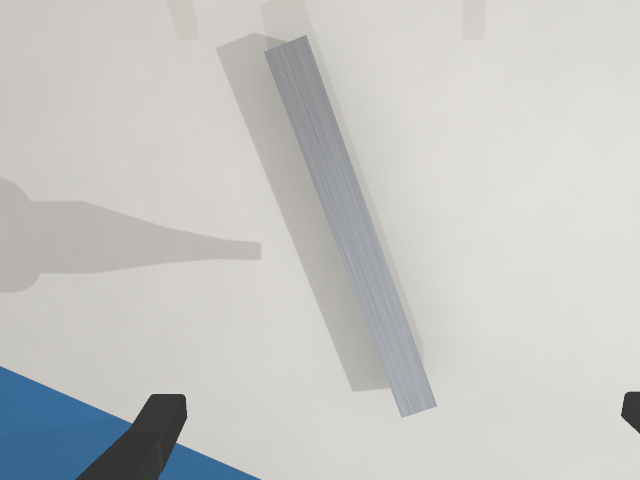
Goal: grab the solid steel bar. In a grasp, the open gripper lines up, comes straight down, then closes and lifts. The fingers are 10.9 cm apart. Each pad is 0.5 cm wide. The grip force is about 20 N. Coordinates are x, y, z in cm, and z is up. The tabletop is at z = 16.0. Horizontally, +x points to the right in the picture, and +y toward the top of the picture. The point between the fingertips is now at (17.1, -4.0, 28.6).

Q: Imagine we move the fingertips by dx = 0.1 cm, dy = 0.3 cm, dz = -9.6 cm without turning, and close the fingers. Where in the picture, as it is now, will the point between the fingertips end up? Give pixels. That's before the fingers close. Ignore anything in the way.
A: (366, 274)

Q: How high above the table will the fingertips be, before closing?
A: 3.0 cm

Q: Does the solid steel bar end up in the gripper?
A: No.

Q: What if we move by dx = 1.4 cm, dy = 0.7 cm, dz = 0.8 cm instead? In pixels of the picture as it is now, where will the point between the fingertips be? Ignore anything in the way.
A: (472, 397)

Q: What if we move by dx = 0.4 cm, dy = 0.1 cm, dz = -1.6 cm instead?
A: (407, 370)

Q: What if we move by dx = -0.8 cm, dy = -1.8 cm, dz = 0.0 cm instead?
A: (371, 468)

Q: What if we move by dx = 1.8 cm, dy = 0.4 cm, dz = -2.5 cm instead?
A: (448, 344)

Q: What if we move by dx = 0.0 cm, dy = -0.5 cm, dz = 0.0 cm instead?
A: (404, 421)

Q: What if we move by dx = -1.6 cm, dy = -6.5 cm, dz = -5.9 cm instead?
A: (331, 460)

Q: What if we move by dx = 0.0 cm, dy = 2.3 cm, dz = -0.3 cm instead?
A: (406, 312)
